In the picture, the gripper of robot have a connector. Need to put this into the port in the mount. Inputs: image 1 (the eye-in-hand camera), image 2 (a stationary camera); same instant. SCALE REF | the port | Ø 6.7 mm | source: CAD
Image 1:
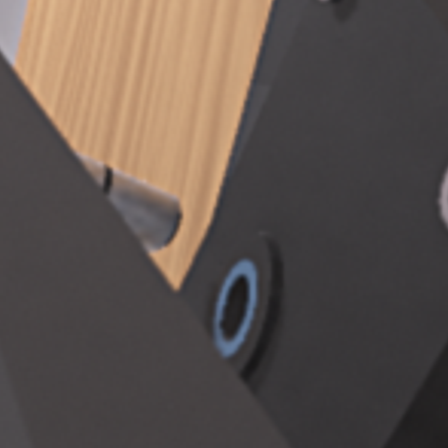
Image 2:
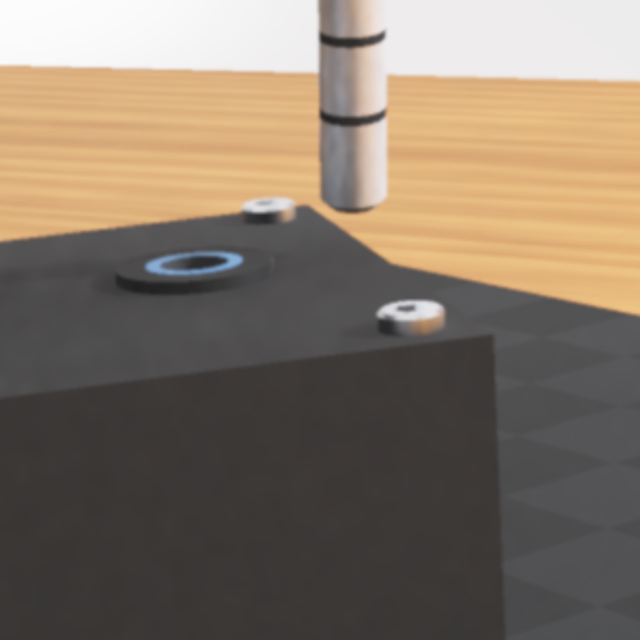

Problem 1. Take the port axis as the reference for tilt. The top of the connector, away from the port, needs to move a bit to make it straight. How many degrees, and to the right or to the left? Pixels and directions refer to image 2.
2° to the left
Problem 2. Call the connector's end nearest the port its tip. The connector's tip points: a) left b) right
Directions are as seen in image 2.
a
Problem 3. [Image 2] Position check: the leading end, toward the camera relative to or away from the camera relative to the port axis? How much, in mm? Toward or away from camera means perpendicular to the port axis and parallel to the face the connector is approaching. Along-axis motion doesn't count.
away, 6.2 mm
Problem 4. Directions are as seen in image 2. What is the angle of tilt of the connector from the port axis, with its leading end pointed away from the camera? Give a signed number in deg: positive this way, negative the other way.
10
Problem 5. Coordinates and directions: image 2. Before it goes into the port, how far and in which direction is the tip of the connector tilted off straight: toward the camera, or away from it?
10° away from the camera
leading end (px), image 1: (170, 227)
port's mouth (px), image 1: (235, 308)
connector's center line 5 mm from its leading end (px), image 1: (130, 209)
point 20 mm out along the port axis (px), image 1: (35, 262)
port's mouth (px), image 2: (194, 263)
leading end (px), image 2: (352, 205)
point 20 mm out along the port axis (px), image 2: (176, 49)
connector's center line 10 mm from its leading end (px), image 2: (352, 105)
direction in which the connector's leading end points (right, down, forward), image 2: [0.04, 0.86, 0.51]
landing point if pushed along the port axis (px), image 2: (354, 237)
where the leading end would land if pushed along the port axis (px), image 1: (198, 233)
